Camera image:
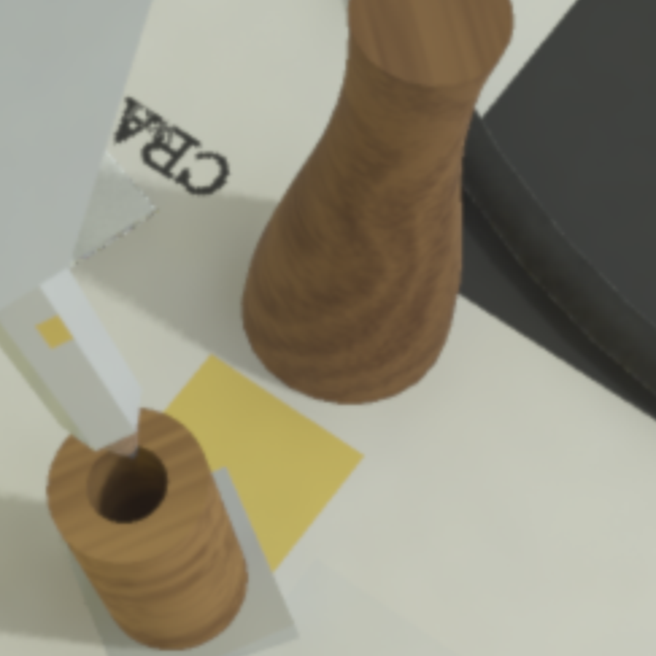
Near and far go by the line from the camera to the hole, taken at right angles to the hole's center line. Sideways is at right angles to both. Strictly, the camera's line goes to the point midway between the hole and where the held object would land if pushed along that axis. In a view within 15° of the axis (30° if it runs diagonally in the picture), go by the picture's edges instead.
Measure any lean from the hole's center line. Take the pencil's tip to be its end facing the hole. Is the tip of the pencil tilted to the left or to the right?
The tip is tilted to the right.

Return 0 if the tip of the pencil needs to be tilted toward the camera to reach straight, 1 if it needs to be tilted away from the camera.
0

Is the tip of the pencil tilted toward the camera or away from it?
away

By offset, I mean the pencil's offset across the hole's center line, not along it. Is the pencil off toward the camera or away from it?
toward

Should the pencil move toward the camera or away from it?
away

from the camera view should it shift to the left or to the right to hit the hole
to the left

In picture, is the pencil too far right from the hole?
Yes
